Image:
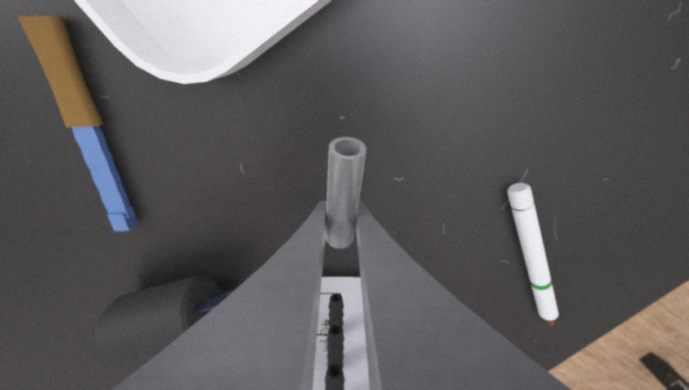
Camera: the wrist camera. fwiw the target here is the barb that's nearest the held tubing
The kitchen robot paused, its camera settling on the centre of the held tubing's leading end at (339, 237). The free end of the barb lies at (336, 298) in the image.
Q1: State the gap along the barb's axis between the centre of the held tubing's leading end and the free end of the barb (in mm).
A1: 30.9
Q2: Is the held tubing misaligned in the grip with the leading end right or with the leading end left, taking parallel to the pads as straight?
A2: Left
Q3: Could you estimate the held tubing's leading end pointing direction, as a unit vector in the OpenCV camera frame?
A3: [-0.07, 0.71, 0.71]
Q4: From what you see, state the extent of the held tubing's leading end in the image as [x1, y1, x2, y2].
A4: [325, 226, 353, 249]
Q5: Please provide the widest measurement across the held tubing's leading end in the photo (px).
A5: 28
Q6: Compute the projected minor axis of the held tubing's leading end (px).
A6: 22
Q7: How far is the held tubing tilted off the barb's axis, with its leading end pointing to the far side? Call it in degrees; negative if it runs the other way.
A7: 18
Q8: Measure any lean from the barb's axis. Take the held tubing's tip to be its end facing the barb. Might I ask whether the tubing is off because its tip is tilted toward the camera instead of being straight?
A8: No
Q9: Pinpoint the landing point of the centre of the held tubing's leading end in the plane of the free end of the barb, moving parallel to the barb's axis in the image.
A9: (338, 304)
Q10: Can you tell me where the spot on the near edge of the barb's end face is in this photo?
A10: (336, 302)
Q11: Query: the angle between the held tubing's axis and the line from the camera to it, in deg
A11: 37
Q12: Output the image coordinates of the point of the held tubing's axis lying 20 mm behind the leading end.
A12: (343, 195)
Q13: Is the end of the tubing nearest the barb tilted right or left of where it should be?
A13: left
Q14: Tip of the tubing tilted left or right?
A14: Left
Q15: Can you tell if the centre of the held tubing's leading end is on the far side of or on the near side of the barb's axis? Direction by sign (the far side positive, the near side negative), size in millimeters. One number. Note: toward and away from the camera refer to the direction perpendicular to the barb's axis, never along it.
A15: -3.2
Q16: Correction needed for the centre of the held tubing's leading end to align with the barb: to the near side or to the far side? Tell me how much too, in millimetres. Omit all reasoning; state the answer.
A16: 3.2 mm to the far side
